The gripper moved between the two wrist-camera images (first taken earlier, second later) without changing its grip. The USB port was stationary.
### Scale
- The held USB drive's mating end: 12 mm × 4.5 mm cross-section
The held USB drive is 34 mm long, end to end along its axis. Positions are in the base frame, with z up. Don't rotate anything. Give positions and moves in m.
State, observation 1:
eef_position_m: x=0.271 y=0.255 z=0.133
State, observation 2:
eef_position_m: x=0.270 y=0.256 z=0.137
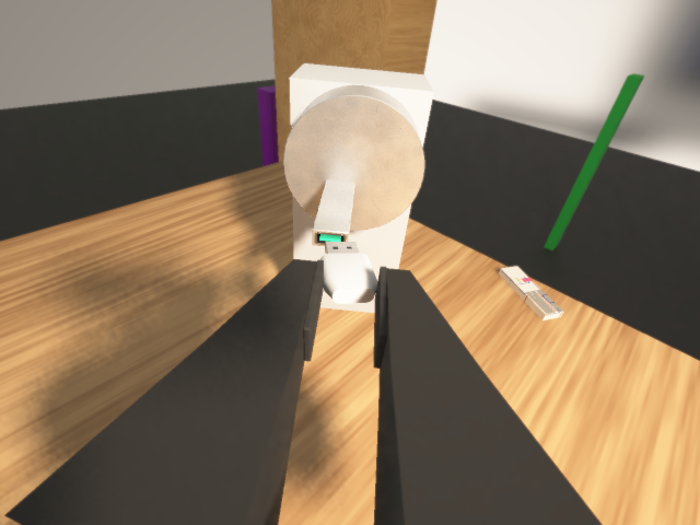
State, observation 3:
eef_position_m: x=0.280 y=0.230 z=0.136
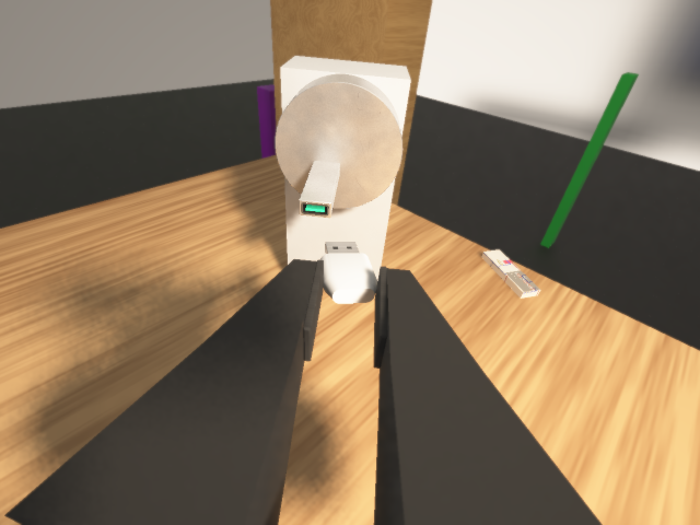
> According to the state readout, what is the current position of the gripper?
x=0.280 y=0.230 z=0.136
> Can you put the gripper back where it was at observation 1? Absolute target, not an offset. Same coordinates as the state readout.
x=0.271 y=0.255 z=0.133
